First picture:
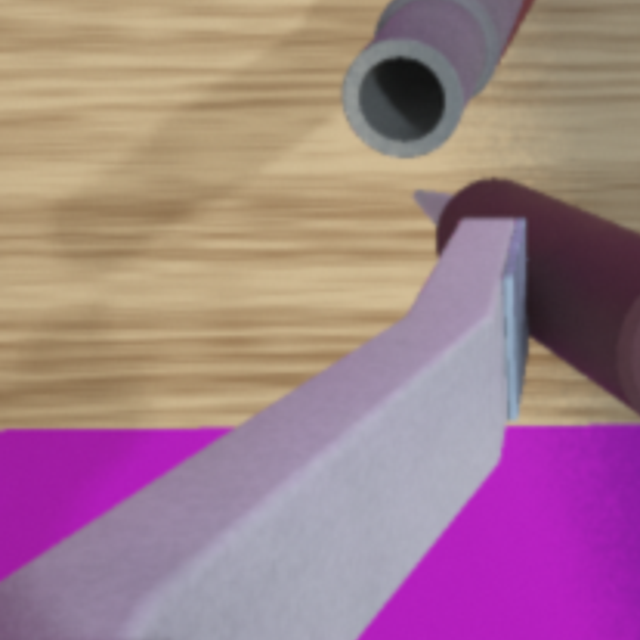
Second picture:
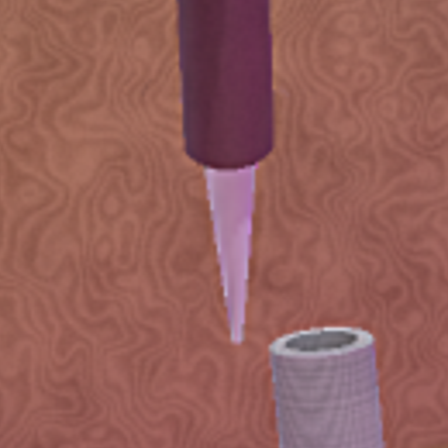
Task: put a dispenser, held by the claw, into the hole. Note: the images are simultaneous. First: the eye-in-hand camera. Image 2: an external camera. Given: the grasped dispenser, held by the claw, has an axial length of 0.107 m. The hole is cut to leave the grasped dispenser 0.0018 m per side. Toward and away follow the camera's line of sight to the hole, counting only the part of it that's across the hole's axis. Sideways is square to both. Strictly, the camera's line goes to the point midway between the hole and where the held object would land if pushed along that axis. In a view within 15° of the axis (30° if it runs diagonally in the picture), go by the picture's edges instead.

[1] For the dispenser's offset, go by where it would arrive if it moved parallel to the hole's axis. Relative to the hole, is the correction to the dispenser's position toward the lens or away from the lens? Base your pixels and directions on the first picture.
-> Toward the lens
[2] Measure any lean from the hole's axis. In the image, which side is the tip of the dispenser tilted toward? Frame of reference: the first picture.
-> Left
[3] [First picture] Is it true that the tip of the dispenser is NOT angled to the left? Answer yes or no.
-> no
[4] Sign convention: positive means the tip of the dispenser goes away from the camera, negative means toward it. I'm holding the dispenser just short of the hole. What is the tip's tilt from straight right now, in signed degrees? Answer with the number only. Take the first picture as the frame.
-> 17
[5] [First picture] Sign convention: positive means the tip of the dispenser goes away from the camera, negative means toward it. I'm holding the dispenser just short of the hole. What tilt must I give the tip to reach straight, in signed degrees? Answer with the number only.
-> -17
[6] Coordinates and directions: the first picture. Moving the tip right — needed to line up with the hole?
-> no
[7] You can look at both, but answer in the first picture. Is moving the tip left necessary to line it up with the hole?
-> yes
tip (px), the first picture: [419, 195]
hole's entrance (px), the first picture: [402, 99]
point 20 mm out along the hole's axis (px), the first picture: [382, 130]
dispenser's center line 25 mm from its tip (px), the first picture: [461, 219]
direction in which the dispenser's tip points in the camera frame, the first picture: [-0.37, -0.18, 0.91]
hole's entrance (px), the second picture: [321, 340]
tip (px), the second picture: [237, 340]
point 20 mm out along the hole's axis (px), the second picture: [310, 230]
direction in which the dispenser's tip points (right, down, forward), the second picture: [0.12, 0.80, 0.59]
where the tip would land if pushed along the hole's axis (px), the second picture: [238, 348]
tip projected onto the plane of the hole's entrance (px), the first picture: [420, 193]
